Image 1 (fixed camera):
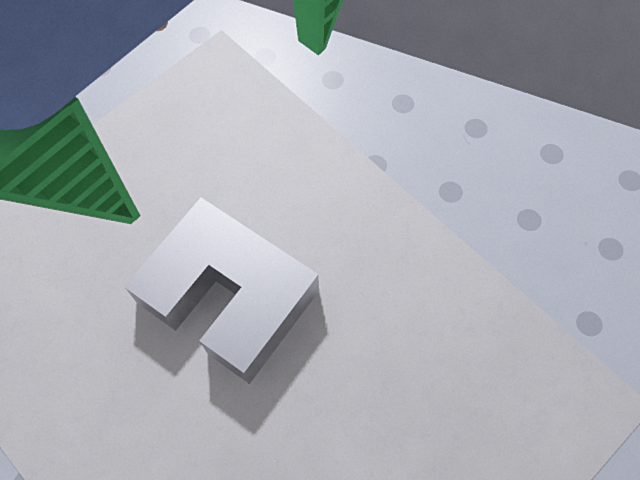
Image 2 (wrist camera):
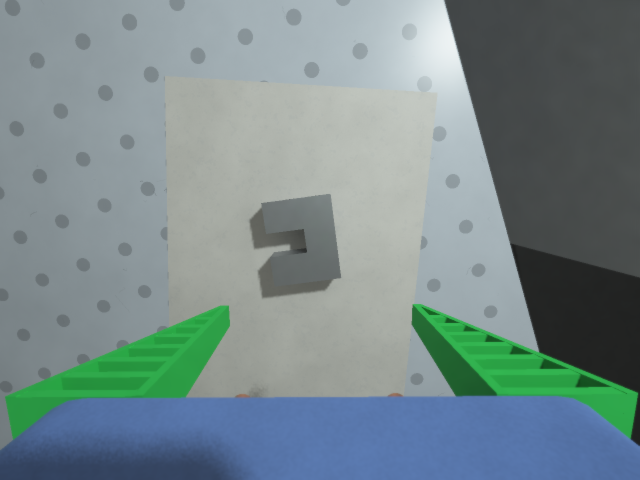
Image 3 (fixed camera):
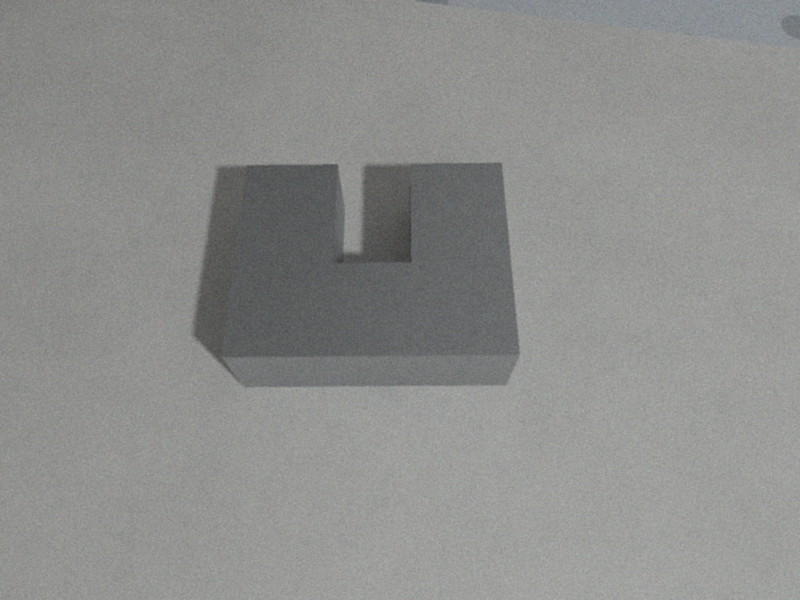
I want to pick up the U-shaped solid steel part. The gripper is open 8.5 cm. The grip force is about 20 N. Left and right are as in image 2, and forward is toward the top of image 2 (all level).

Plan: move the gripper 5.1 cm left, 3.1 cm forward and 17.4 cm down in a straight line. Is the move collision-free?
No.
